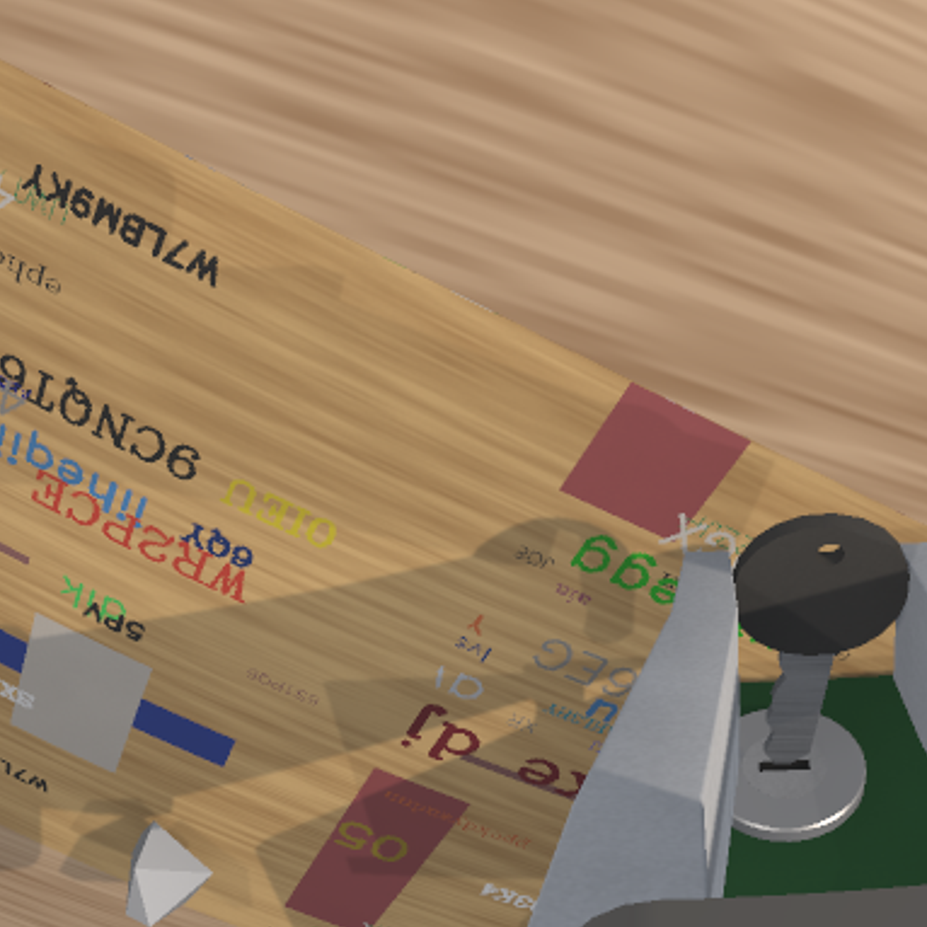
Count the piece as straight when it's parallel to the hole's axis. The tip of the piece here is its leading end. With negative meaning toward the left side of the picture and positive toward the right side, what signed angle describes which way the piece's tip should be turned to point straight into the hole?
+6°
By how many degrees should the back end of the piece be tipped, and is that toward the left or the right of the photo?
6°, toward the left.
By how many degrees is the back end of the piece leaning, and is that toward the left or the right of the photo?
6°, toward the right.
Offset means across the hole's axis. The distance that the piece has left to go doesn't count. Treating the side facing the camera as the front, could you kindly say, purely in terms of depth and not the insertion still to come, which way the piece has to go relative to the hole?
Toward the back
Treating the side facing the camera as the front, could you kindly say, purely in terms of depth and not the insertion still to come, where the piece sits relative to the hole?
In front of it
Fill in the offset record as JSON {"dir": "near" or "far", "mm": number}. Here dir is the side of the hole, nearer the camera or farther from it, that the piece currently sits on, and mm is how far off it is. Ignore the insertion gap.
{"dir": "near", "mm": 2.8}
